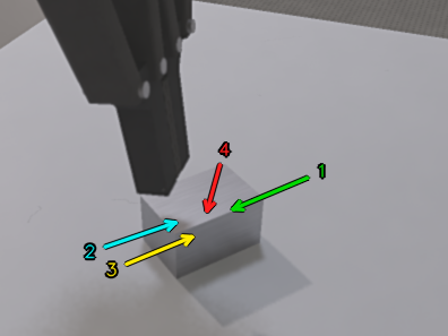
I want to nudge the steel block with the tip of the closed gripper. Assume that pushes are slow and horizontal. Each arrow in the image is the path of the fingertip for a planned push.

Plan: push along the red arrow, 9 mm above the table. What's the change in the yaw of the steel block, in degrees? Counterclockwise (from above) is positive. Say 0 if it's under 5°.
-26
